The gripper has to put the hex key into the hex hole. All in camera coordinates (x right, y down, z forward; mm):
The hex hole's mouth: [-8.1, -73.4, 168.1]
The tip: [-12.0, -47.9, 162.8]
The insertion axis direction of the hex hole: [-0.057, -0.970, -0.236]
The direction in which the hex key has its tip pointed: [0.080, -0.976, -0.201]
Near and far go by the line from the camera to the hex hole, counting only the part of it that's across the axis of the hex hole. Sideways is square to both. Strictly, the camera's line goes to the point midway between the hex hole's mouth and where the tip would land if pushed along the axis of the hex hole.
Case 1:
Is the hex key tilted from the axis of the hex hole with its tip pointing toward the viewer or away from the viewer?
away
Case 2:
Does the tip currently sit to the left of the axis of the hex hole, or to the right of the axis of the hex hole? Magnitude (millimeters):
left, 5.8 mm
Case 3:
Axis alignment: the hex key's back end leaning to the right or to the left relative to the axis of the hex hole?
left
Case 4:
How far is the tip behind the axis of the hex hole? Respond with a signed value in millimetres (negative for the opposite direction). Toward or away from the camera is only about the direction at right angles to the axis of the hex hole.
-10.8
